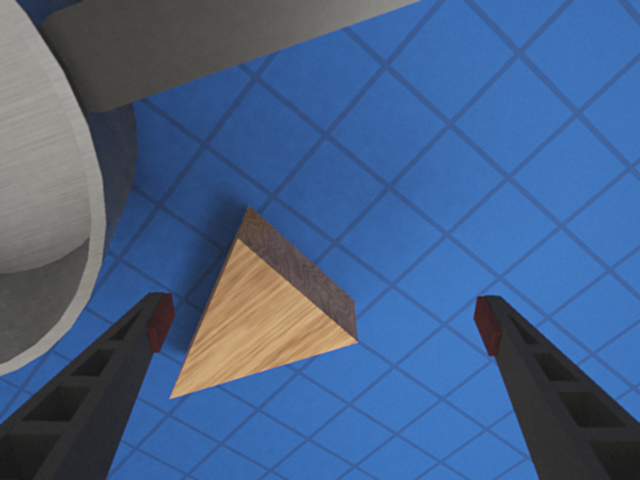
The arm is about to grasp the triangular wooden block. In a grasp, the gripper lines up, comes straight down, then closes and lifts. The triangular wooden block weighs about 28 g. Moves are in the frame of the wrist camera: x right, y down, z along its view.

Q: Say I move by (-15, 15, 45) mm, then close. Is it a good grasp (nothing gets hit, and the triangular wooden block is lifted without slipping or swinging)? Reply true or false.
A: true

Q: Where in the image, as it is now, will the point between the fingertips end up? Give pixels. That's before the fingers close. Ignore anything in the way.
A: (281, 329)

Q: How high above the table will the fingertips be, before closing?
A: 13 mm
